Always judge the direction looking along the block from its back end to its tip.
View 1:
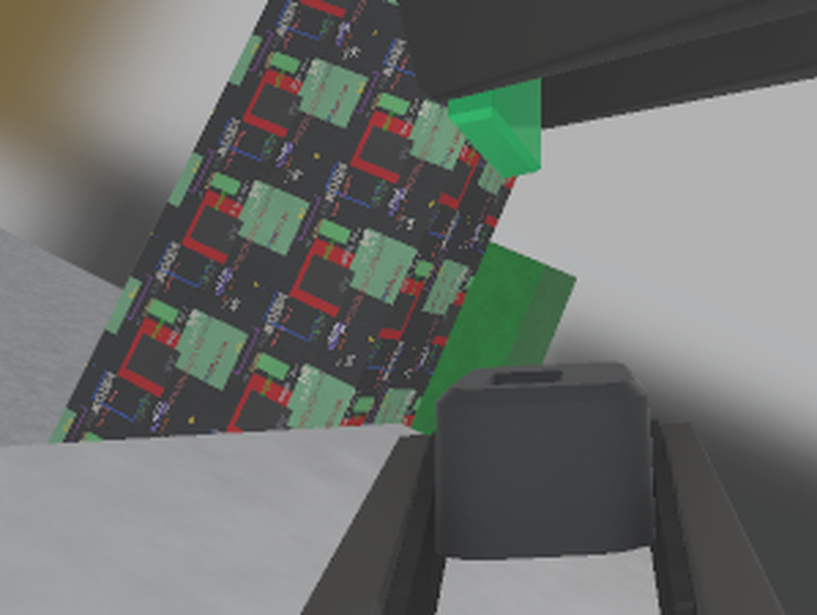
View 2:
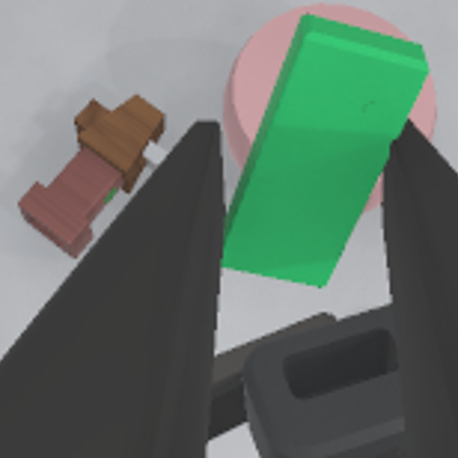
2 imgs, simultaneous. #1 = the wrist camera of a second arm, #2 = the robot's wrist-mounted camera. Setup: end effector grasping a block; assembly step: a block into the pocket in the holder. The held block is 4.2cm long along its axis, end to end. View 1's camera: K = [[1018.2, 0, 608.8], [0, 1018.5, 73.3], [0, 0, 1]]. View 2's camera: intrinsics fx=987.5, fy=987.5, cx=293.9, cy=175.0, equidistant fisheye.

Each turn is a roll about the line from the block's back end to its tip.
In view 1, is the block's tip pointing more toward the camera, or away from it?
Toward
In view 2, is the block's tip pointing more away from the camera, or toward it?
Away
